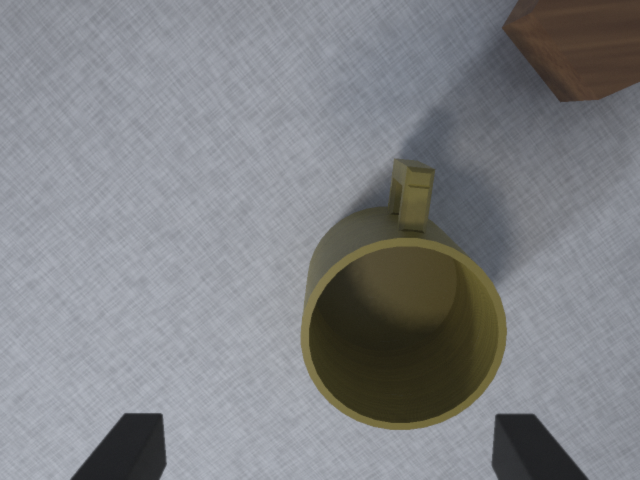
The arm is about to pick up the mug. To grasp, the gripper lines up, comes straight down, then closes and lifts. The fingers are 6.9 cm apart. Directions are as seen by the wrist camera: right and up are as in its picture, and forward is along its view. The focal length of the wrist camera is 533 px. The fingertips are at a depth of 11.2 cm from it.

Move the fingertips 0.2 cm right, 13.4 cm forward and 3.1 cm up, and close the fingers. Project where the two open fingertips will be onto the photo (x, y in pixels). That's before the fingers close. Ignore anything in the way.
(252, 264) and (402, 264)

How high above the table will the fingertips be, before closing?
5.5 cm

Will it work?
Yes

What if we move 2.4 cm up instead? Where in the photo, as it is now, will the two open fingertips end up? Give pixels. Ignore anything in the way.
(164, 327) and (493, 327)

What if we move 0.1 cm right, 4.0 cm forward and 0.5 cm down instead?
(208, 404) and (450, 404)

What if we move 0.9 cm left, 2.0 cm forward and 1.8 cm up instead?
(151, 338) and (429, 338)

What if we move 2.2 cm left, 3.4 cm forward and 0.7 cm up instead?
(120, 368) and (371, 368)

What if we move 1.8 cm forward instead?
(185, 412) and (469, 413)

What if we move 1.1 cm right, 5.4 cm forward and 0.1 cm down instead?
(249, 377) and (471, 377)

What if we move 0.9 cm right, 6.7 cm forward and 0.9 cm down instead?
(250, 391) and (456, 391)
